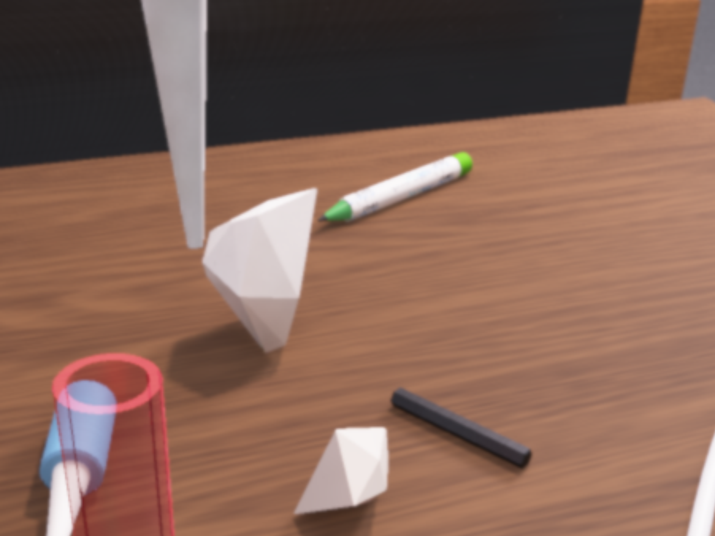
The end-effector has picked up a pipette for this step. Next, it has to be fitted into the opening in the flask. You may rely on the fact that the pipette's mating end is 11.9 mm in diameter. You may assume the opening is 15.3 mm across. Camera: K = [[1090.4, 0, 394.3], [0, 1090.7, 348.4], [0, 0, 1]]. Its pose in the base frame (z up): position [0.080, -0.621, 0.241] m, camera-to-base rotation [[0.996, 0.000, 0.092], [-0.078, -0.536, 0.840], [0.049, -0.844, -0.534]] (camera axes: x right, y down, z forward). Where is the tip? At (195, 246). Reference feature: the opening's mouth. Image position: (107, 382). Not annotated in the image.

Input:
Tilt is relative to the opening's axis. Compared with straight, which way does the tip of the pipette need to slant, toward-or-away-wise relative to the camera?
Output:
Away from the camera

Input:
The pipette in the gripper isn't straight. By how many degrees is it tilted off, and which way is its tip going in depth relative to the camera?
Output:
17°, tip toward the camera

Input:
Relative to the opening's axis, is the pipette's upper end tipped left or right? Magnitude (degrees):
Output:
1 degree left
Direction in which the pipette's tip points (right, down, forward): [0.03, 0.96, 0.28]

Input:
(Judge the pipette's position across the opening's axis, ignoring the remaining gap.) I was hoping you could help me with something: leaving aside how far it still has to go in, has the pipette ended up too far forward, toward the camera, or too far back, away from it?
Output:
forward

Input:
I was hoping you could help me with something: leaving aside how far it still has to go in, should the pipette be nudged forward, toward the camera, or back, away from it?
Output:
back

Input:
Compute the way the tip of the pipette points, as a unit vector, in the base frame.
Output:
[0.06, -0.28, -0.96]

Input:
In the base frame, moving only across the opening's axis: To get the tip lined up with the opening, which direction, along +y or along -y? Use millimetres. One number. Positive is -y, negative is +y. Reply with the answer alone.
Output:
-15
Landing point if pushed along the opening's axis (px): (205, 428)
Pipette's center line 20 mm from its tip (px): (184, 118)
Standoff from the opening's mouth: 36 mm

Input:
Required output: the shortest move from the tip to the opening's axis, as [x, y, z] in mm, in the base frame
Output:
[-19.0, 14.6, 0.0]

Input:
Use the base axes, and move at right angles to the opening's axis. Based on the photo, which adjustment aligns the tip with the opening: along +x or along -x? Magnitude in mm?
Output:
19 mm -x
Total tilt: 17 degrees
